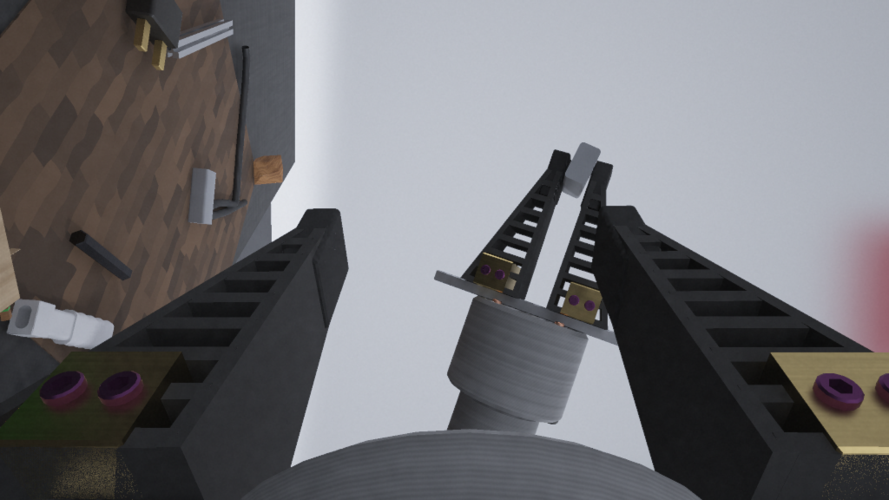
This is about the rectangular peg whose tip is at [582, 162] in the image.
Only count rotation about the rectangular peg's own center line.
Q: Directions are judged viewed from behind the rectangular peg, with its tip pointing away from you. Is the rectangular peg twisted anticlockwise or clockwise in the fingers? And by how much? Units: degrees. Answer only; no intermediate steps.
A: 8.0° anticlockwise
